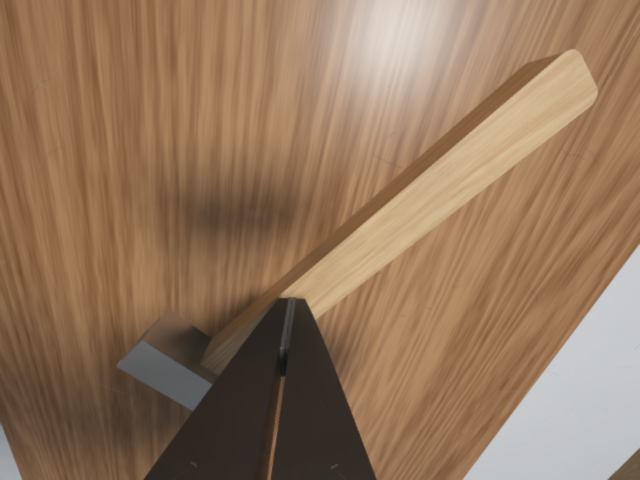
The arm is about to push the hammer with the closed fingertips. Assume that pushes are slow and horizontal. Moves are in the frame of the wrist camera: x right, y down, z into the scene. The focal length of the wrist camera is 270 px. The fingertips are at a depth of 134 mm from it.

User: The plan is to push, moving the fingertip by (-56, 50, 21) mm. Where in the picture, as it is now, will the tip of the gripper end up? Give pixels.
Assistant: (197, 387)

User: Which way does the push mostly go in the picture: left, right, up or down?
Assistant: left

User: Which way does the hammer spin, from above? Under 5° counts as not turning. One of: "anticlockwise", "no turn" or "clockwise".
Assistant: no turn
